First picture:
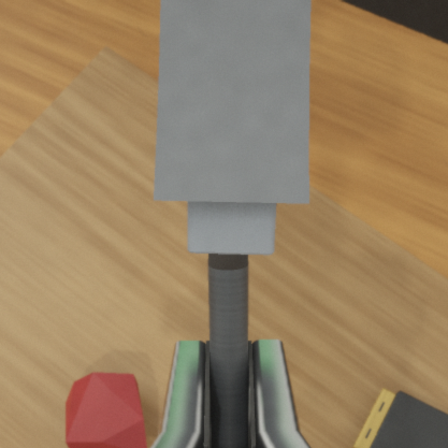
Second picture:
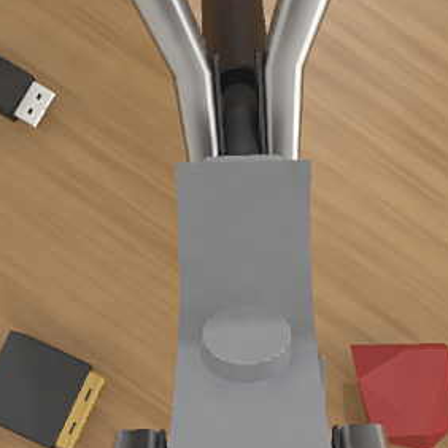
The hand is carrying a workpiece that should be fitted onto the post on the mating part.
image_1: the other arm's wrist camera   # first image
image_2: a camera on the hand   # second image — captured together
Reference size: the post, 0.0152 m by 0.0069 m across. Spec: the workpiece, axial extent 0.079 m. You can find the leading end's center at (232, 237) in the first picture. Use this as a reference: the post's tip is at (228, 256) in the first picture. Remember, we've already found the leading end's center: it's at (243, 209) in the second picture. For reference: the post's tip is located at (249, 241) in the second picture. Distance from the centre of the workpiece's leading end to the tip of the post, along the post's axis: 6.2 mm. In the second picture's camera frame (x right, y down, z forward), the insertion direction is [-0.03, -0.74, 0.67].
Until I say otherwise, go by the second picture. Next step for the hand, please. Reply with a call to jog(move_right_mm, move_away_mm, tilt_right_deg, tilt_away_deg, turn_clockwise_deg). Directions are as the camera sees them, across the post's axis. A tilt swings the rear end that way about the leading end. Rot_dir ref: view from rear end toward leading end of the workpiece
jog(0.5, 10.5, 2, -2, -2)
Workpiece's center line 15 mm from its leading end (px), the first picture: (234, 135)
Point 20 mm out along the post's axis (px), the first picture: (227, 134)
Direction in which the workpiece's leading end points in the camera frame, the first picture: [-0.01, 0.90, 0.43]
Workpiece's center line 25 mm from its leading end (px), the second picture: (246, 308)
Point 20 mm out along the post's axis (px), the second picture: (254, 311)
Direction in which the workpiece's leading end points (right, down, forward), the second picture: [0.00, -0.76, 0.64]
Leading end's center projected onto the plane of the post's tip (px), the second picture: (242, 189)
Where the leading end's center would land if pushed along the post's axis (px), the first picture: (232, 275)
